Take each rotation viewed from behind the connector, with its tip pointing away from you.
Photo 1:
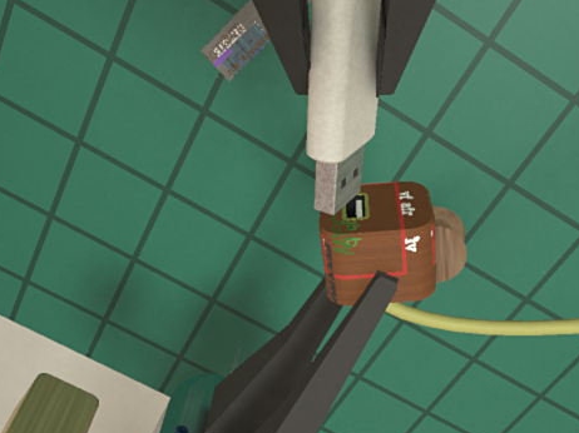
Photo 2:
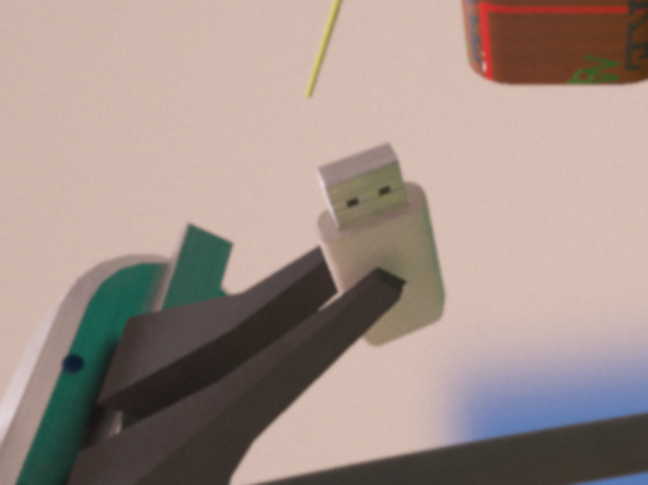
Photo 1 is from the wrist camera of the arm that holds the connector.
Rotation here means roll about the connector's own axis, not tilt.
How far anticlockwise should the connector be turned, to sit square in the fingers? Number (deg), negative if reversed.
27
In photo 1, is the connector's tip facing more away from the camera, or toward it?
away
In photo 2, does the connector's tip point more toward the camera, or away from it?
toward
